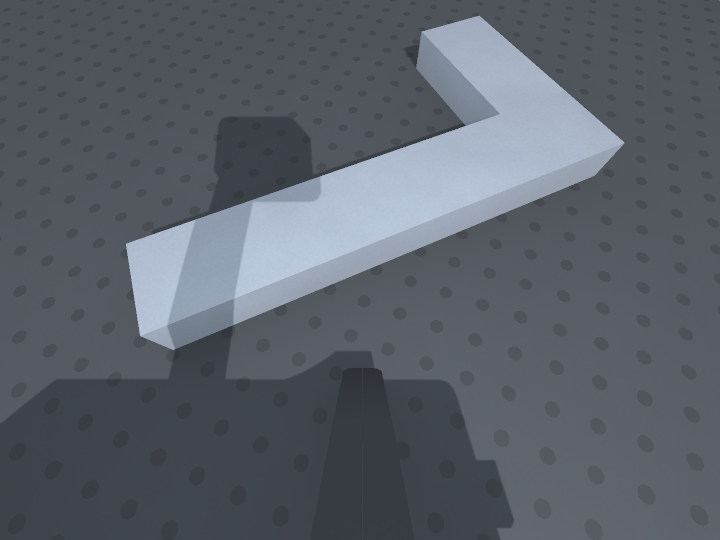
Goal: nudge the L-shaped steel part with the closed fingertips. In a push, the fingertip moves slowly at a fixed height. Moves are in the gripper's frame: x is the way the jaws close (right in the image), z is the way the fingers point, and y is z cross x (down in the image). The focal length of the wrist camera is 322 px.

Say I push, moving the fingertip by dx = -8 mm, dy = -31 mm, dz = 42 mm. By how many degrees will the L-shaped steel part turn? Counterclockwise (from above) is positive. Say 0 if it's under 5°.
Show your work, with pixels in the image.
The push goes from [362, 374] to [338, 216].
In the image, it goes mostly up.
The center of mass is at [421, 165]. Projected to the push's height, it's at [419, 172].
The push's line passes left of the center of mass.
Pushing up, left of the center of mass, turns it clockwise.
Answer: -13
